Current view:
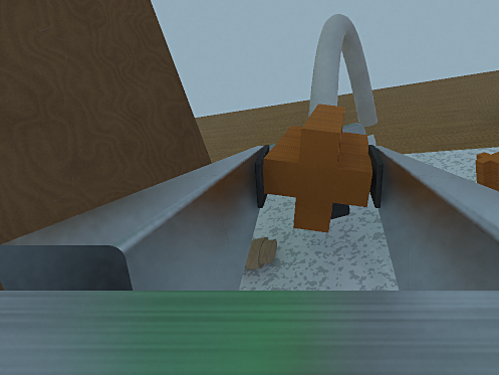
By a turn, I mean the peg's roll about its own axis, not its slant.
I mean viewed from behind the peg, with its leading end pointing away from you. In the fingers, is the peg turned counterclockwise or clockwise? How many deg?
Clockwise, 6 degrees
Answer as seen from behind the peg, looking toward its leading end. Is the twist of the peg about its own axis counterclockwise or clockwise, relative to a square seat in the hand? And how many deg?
Clockwise, 6 degrees
